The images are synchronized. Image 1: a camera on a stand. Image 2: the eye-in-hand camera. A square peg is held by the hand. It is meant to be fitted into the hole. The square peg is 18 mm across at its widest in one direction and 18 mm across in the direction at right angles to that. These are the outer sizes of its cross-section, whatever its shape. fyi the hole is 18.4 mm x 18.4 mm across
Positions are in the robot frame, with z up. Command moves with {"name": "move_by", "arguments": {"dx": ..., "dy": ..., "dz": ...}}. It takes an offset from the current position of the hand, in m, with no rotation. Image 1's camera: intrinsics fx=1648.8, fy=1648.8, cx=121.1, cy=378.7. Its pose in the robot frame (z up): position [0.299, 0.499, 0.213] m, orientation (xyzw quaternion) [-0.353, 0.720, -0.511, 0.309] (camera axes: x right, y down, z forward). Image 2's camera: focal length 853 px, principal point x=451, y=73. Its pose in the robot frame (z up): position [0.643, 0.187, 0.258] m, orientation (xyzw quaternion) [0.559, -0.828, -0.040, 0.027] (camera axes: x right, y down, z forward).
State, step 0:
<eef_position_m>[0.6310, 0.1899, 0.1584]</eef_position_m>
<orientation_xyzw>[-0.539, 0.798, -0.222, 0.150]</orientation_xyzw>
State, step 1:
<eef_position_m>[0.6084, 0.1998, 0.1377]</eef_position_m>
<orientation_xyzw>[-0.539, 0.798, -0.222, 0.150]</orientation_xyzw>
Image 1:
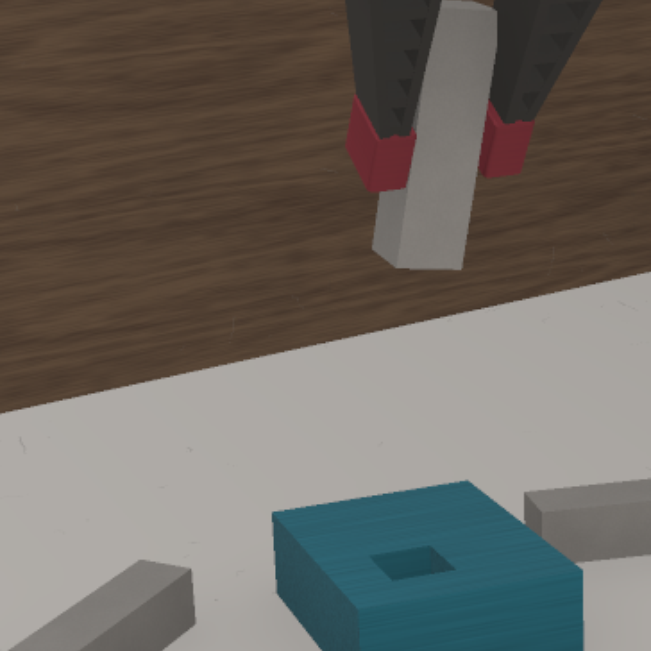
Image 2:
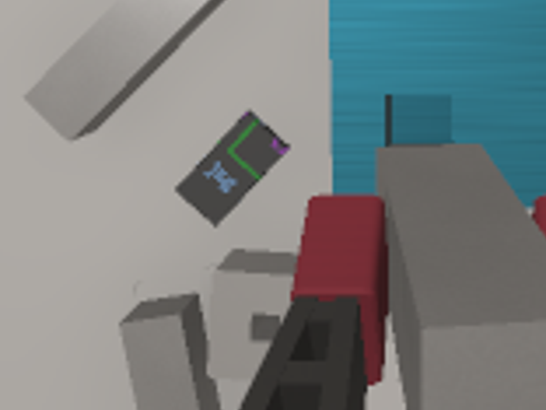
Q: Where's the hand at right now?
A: [0.6084, 0.1998, 0.1377]

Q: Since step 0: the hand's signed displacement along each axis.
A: [-0.0226, 0.0099, -0.0207]

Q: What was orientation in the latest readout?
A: [-0.539, 0.798, -0.222, 0.150]
